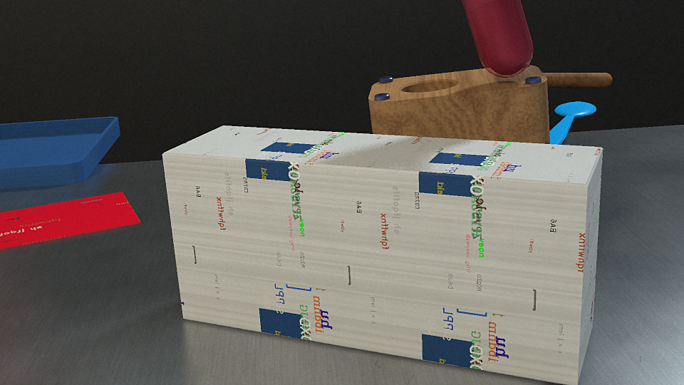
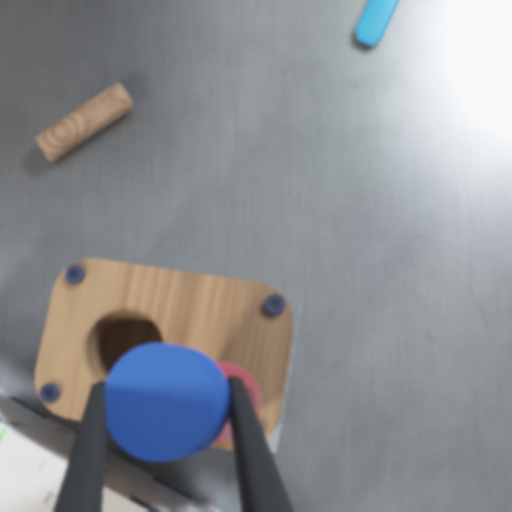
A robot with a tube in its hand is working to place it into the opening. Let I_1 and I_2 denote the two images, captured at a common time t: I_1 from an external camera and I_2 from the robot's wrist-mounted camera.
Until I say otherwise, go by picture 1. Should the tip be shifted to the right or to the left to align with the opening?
left
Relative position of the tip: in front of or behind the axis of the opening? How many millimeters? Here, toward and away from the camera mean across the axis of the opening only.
in front, 7 mm
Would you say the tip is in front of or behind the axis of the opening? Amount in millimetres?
in front, 7 mm
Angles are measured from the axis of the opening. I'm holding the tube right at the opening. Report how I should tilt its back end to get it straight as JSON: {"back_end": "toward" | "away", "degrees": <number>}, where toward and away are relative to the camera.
{"back_end": "away", "degrees": 3.7}
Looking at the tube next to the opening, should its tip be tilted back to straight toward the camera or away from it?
Its tip should be tilted back toward the camera.
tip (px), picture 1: [513, 75]
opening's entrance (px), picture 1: [428, 85]
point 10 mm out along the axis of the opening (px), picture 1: [426, 59]
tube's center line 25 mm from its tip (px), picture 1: [493, 9]
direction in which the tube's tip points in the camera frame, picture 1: [0.35, 0.88, 0.32]
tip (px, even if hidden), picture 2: [233, 401]
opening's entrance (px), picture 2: [123, 348]
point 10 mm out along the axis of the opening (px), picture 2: [114, 345]
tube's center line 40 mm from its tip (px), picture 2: [172, 402]
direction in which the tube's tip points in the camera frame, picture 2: [0.44, 0.34, 0.83]
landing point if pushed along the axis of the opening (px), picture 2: [233, 402]
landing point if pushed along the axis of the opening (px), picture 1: [513, 80]
